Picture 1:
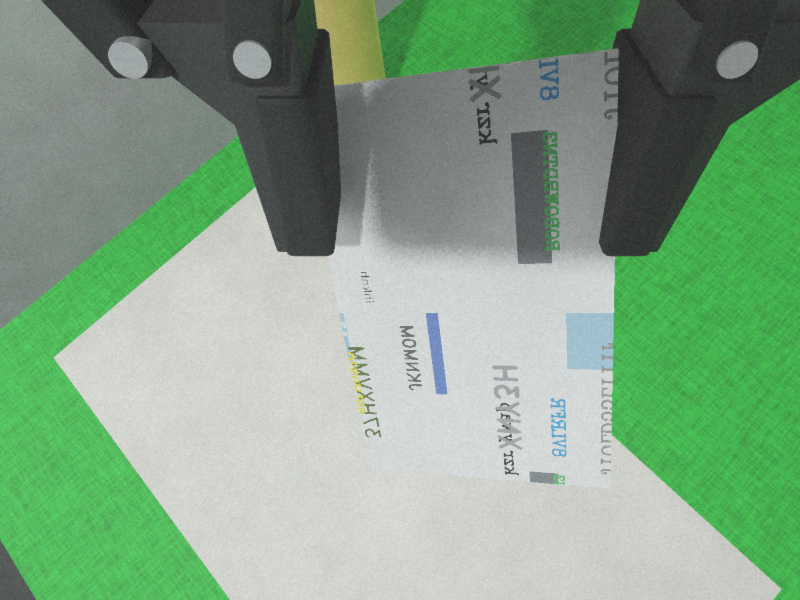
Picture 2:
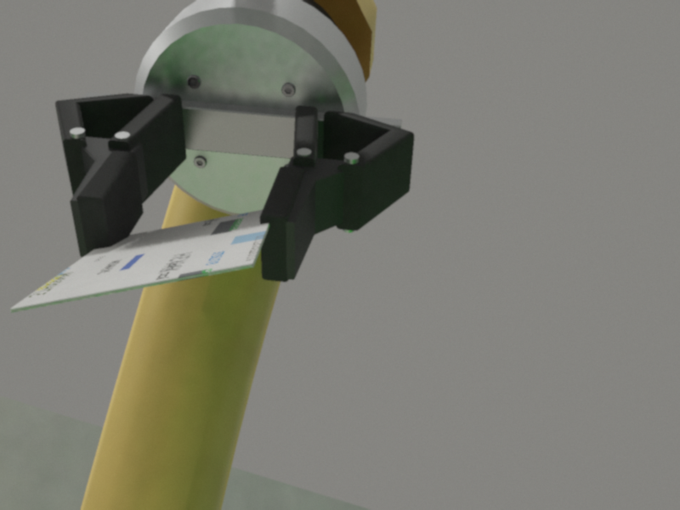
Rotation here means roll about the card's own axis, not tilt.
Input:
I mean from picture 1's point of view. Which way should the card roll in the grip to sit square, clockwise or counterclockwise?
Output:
Counterclockwise

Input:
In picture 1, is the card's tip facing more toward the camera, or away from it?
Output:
Away

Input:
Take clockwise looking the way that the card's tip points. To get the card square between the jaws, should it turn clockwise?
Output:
No
